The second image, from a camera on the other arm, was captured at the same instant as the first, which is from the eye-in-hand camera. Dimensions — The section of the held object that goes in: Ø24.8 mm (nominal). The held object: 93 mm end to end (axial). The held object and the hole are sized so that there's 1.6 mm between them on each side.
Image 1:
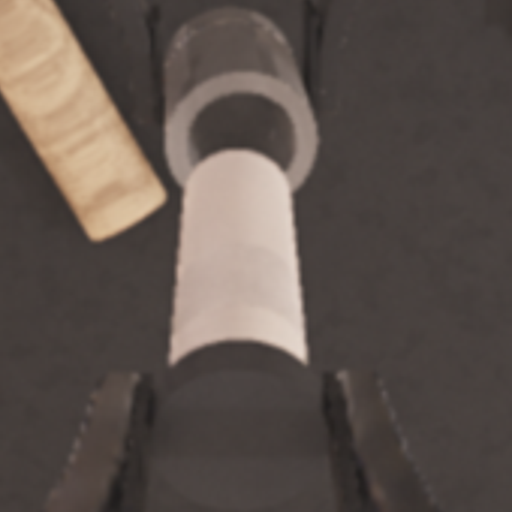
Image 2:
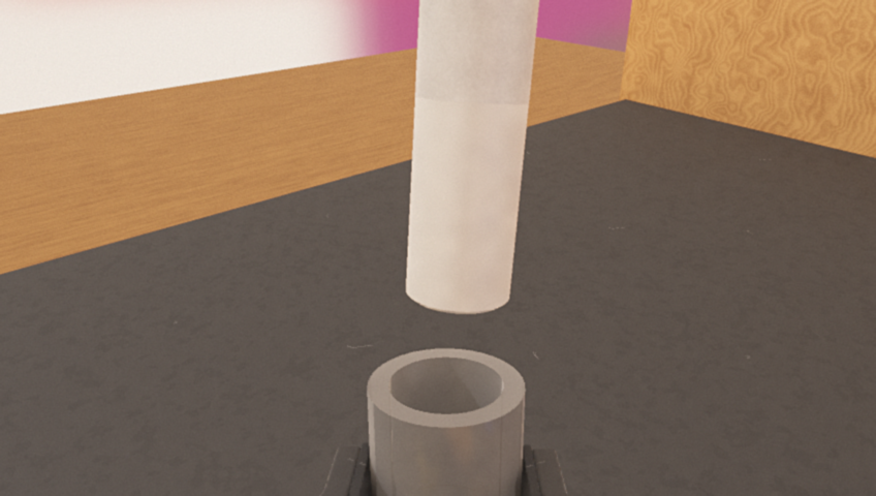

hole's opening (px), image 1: (241, 143)
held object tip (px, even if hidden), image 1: (237, 196)
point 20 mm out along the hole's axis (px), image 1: (247, 177)
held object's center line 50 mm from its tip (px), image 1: (237, 307)
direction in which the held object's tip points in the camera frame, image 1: [-0.08, -0.46, 0.88]
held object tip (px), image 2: (457, 295)
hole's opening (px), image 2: (446, 383)
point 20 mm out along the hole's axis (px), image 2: (445, 306)
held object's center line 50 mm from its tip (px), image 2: (473, 80)
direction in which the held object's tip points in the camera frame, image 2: [-0.06, 0.96, 0.28]
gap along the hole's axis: 21.0 mm
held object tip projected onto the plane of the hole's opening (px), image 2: (457, 374)
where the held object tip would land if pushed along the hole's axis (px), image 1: (231, 160)
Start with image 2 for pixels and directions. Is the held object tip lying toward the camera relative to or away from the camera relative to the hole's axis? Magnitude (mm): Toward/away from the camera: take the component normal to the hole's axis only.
away, 4.4 mm
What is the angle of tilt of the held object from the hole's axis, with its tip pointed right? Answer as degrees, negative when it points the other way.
-4
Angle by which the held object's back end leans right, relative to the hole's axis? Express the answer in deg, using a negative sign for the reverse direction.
4
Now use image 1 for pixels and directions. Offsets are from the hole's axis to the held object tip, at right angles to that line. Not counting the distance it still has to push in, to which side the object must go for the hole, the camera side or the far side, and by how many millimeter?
To the camera side, 4.1 mm.
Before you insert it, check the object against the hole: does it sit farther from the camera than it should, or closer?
Farther
